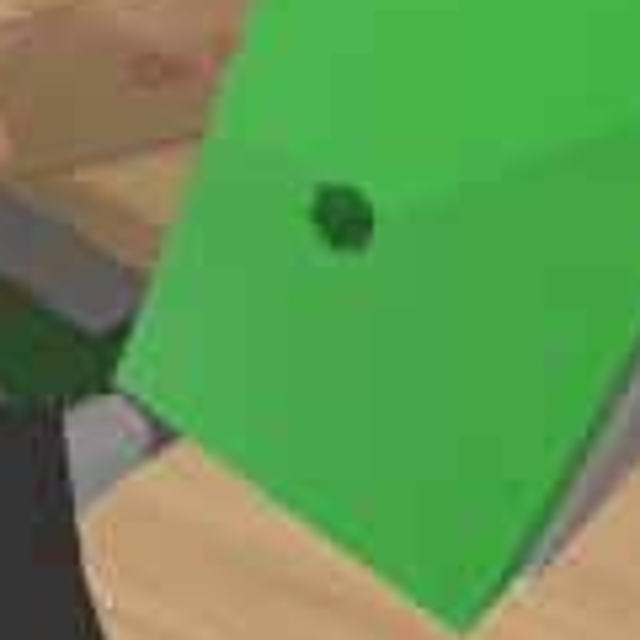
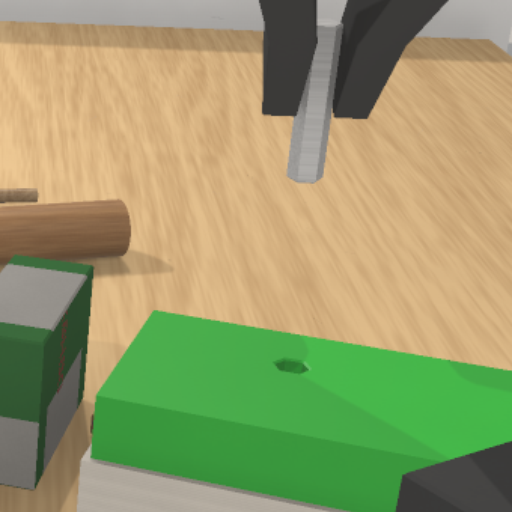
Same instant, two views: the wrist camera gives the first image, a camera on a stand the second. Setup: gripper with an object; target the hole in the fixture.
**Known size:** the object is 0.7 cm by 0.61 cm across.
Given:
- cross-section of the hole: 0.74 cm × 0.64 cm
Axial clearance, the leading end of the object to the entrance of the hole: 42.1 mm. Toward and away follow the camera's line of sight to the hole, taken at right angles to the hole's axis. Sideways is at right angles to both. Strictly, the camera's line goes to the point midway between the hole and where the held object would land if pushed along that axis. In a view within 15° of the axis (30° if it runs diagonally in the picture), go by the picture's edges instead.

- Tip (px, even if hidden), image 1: x=119, y=427
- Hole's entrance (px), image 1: x=342, y=218
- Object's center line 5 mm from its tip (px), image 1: x=84, y=453
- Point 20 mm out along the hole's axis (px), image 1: x=234, y=284
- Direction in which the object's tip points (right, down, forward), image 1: [0.62, -0.25, 0.74]
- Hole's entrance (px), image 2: x=292, y=365
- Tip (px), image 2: x=304, y=178
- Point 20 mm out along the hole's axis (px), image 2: x=305, y=277
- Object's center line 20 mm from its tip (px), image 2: x=317, y=78
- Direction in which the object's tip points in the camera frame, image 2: [0.00, 0.88, 0.48]
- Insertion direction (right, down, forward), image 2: [-0.03, 0.90, 0.44]
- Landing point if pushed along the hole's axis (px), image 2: x=276, y=371
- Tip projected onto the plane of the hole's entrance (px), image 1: x=370, y=262
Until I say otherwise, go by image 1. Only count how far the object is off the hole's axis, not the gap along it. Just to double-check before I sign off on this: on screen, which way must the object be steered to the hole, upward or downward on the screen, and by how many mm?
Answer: Upward, 5 mm
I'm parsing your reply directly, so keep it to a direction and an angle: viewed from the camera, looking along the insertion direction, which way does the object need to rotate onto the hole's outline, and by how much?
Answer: clockwise 15°
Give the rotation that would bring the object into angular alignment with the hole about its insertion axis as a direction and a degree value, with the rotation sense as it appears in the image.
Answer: clockwise 15 deg
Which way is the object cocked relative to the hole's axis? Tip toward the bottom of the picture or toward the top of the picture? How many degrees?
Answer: 3 degrees up
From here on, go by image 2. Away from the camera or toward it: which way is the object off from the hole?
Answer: toward
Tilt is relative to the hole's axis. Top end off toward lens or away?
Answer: toward
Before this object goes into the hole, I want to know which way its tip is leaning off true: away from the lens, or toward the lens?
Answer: Away from the lens
